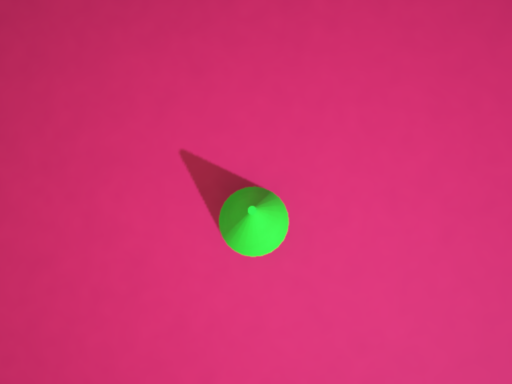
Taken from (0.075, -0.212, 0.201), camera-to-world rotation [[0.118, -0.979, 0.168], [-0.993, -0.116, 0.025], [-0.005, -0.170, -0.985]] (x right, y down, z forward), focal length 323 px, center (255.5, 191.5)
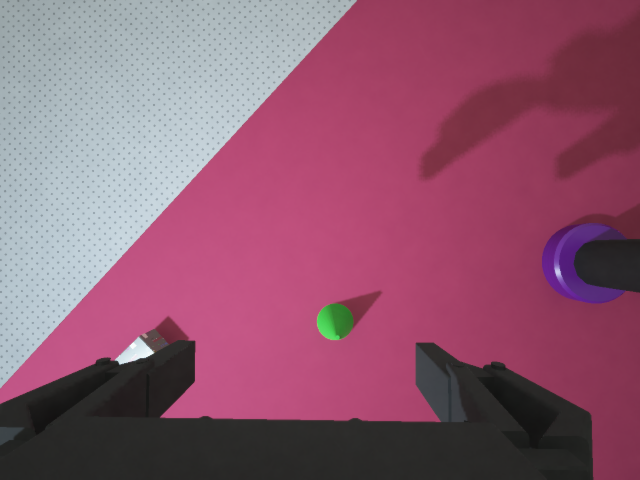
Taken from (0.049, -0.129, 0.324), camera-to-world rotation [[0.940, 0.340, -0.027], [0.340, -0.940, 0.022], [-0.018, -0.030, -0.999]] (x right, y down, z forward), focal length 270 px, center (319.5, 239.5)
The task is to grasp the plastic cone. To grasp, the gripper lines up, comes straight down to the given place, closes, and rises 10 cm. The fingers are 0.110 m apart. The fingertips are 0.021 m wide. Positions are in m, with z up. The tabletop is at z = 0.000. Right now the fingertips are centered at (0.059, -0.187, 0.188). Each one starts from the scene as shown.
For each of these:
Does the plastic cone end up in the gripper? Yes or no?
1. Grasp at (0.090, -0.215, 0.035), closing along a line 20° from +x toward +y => Yes
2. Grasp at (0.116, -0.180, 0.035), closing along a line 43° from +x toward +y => Yes
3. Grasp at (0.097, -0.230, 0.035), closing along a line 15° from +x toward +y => No
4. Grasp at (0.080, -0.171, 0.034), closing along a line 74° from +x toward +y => No
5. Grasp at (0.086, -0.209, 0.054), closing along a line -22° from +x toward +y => Yes
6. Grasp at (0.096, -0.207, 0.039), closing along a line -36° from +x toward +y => Yes
